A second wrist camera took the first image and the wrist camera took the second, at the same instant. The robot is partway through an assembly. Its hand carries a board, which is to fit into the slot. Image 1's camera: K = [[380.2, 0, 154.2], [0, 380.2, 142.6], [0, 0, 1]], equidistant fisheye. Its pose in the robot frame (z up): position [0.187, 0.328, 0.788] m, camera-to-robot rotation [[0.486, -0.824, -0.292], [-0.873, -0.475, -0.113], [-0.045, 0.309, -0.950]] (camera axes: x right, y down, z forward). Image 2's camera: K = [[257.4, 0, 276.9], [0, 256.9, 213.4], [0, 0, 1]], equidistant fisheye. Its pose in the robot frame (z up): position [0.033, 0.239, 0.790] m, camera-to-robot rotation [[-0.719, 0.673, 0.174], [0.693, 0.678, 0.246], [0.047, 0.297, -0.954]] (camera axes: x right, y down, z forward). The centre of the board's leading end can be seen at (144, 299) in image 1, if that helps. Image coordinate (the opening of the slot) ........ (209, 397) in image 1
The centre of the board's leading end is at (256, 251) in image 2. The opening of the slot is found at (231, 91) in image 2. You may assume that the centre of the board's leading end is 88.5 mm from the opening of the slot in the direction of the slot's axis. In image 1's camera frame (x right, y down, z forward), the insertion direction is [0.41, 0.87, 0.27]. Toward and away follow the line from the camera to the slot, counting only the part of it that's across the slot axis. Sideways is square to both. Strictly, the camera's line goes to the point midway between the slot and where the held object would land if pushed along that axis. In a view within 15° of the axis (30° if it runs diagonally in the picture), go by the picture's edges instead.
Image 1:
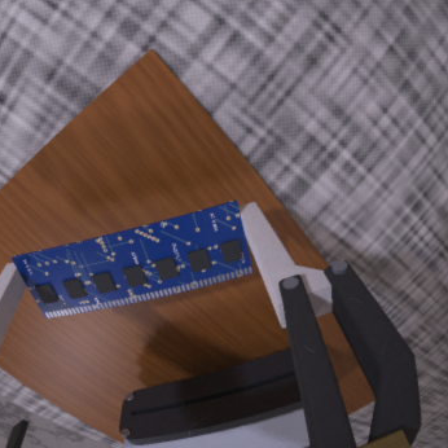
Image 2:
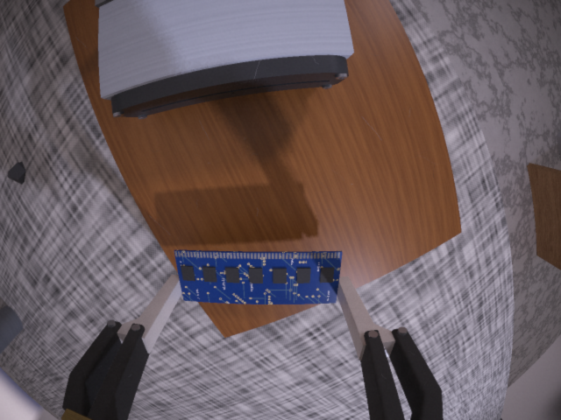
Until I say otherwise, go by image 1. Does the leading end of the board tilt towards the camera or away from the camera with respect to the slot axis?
away
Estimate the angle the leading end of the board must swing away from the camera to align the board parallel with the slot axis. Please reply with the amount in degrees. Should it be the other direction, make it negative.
-3
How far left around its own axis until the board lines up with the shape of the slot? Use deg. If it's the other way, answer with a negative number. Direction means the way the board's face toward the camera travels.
3
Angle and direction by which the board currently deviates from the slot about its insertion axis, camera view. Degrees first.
3° counterclockwise
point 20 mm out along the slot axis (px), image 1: (197, 380)
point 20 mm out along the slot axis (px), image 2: (236, 128)
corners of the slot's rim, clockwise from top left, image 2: (142, 110), (328, 80), (326, 81), (144, 111)
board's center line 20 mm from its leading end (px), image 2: (257, 281)
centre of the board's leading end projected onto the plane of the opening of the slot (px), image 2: (231, 90)
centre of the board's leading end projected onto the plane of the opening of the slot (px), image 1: (209, 398)
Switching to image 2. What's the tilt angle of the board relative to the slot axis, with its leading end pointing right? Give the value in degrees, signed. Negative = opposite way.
7
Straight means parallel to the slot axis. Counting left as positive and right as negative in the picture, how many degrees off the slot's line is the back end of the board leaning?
7°
